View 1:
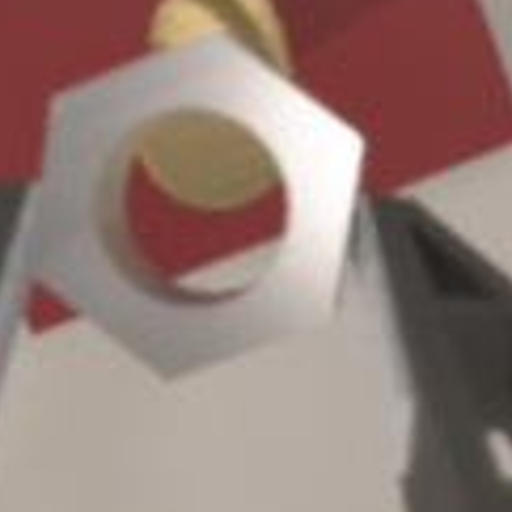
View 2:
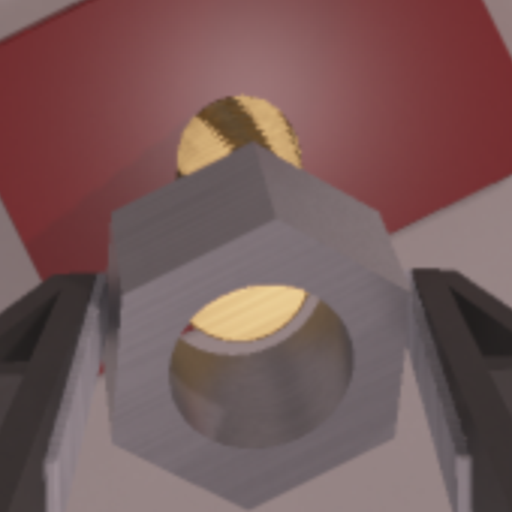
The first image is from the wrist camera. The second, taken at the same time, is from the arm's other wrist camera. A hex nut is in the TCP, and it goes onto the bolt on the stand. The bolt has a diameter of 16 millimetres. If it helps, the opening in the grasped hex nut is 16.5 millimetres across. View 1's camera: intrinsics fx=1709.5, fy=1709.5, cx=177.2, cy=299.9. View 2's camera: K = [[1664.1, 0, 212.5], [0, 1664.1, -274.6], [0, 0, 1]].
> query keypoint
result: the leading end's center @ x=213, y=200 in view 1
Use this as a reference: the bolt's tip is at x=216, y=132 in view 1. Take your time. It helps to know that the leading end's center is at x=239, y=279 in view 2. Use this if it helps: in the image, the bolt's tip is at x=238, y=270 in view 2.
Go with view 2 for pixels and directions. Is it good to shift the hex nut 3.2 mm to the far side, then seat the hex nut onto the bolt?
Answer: Not yet. Swing the hex nut's tail end 8° left and 14° to the near side, pivoting on its leading end. Then make that move, and push it straight on.
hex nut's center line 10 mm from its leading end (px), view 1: x=197, y=206
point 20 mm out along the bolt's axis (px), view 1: x=216, y=192
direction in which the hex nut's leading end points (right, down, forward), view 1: [0.15, -0.11, 0.98]
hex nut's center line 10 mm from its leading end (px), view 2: x=255, y=343
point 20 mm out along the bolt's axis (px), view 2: x=238, y=346
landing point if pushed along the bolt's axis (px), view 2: x=240, y=239
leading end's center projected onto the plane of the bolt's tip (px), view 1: x=213, y=164
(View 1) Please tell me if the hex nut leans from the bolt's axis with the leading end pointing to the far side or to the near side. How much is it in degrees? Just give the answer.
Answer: 14° to the far side
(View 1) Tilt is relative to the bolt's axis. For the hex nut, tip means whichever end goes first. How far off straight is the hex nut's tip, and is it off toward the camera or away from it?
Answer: 14°, away from the camera
